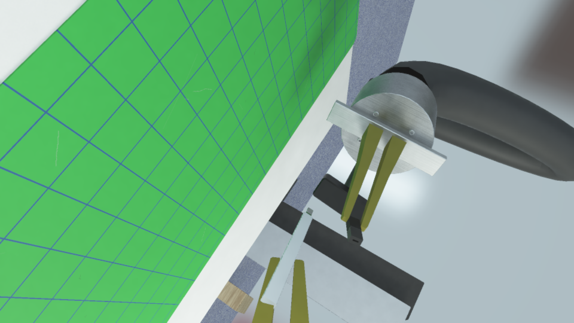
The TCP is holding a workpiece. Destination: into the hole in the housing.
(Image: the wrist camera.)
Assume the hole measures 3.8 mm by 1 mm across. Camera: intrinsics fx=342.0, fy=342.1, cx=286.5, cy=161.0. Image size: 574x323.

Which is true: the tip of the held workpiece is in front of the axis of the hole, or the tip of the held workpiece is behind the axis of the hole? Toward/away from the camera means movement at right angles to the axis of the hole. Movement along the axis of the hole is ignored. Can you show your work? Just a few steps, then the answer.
Tip at (310, 209), hole at (355, 240)
Gap along the axis ≈ 0.4 mm
Pushed straight in, it lands at (310, 208)
Its miss has a component of 32.8 px toward the viewer
Scale that way ≈ 1.53 px/mm
Offset = 32.8 / 1.53 = 21.4 mm
Final answer: In front

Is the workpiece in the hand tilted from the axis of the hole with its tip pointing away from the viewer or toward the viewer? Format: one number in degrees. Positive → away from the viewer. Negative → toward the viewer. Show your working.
Tip at (310, 209)
50 mm back along its center line: (288, 257)
If it were straight, that would be at (305, 265)
The difference has a component of 7.1 px toward the viewer
At about 1.97 px/mm, that's 7.1 / 1.97 = 3.6 mm
Its tail end leans asin(3.6 / 50) = 4° that way, so its tip points away from the viewer
Final answer: 4

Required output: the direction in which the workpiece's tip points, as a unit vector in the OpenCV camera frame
[0.25, -0.29, 0.92]

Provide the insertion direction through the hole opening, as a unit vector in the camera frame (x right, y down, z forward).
[0.10, -0.35, 0.93]
